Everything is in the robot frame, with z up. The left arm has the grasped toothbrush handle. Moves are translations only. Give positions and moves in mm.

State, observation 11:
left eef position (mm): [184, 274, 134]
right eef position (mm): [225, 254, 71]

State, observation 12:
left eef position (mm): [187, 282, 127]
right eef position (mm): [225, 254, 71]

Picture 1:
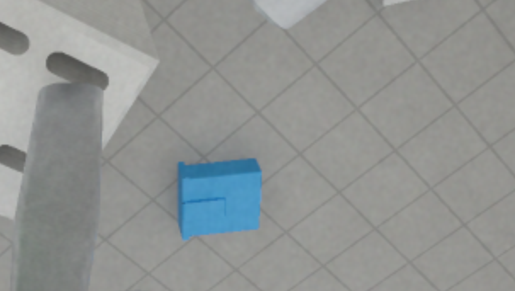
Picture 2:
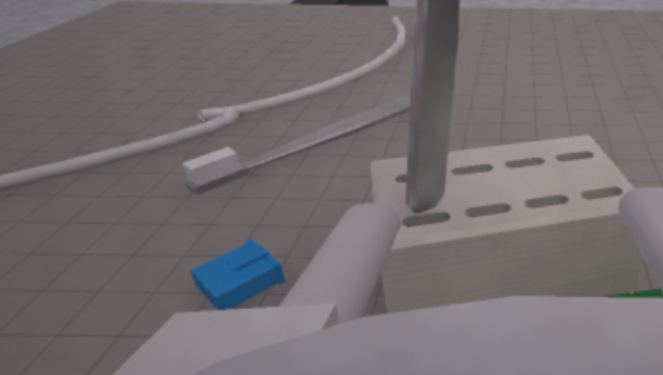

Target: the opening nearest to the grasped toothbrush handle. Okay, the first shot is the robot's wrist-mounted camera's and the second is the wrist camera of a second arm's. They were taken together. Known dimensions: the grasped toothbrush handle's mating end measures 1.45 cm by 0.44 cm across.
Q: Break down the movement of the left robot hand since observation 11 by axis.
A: [3, 8, -7]

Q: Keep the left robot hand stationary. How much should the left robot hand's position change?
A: [0, 0, 0]

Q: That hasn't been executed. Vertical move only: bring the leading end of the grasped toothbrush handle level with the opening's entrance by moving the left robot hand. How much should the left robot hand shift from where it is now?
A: [0, 0, -2]
